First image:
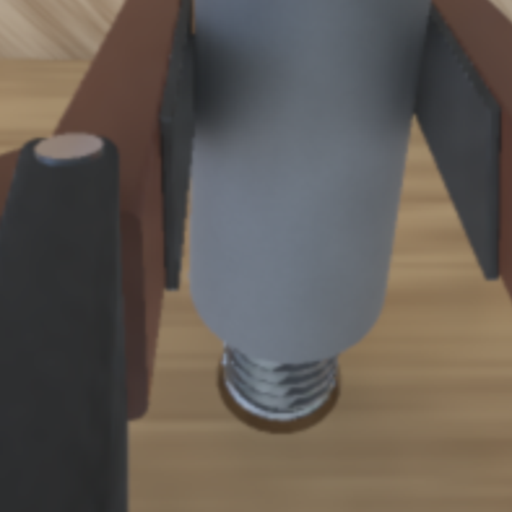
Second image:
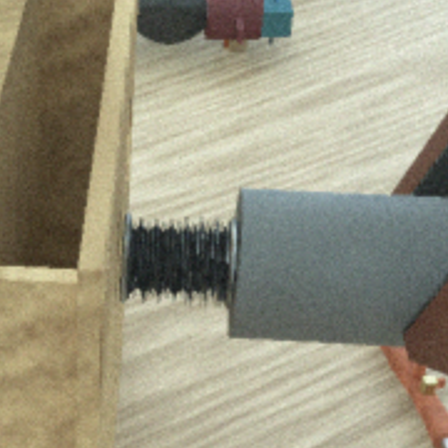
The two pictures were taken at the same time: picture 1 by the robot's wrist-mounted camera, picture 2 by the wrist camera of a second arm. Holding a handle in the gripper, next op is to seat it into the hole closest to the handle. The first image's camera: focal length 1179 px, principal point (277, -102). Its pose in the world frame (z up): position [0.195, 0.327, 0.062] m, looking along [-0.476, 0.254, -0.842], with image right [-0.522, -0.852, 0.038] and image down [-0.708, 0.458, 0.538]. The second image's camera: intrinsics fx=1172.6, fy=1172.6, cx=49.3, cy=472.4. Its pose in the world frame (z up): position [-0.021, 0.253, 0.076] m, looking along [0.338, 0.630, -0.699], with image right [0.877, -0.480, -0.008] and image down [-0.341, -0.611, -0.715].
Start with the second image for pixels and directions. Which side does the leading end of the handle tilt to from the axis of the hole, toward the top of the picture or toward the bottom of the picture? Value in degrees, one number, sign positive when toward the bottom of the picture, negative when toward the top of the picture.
0

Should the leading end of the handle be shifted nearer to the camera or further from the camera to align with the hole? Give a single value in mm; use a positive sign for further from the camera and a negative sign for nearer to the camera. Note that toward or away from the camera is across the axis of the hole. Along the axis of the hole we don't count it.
-0.1
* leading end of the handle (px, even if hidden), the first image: (279, 371)
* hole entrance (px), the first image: (279, 376)
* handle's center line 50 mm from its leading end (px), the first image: (303, 99)
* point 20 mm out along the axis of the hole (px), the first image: (286, 279)
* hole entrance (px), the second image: (117, 256)
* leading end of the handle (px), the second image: (122, 258)
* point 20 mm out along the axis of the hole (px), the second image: (234, 262)
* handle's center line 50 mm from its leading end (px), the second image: (416, 272)
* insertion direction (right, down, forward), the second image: [-1.00, -0.06, 0.08]
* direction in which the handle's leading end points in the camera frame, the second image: [-0.99, -0.06, 0.08]
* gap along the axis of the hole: 0.8 mm
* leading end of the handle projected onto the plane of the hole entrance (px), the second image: (117, 258)
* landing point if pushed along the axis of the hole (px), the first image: (279, 375)

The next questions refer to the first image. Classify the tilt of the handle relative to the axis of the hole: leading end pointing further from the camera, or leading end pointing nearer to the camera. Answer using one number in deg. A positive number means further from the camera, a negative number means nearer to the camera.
0
